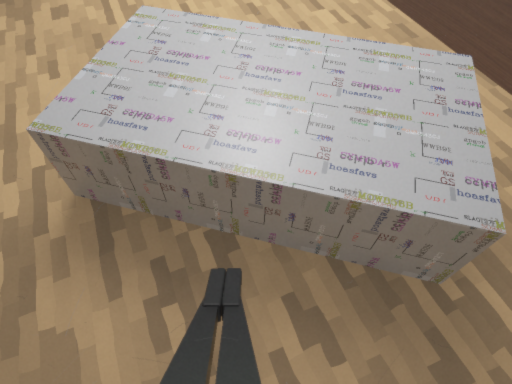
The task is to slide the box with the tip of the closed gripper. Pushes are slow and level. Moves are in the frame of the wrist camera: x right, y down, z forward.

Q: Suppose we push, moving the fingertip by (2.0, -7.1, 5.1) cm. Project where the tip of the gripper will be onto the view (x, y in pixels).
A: (266, 136)

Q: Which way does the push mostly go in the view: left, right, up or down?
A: up

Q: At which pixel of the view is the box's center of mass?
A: (271, 126)

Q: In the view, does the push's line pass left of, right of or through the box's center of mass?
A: Through it

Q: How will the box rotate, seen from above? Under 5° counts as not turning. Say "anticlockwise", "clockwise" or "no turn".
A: no turn

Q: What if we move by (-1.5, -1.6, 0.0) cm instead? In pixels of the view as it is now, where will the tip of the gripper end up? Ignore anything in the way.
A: (192, 239)

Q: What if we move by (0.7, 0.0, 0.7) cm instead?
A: (243, 272)

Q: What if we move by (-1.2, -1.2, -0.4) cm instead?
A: (197, 249)

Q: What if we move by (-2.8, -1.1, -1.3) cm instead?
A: (155, 257)

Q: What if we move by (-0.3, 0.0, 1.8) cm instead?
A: (223, 266)
